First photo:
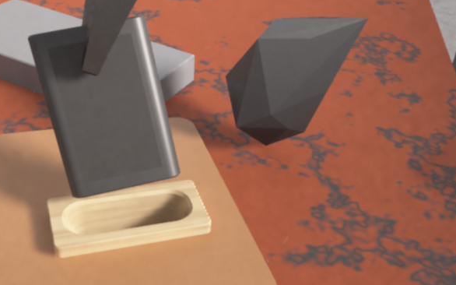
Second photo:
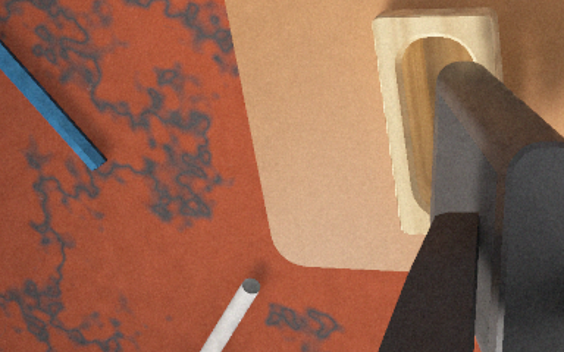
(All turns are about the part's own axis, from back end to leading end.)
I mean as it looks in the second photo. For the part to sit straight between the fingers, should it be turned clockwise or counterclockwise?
Counterclockwise

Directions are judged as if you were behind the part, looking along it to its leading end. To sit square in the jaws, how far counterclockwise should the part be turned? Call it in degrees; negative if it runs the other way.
3

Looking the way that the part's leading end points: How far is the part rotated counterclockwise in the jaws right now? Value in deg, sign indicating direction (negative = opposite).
-3

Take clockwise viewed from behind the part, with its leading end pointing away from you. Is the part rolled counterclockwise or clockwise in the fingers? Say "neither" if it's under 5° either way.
neither
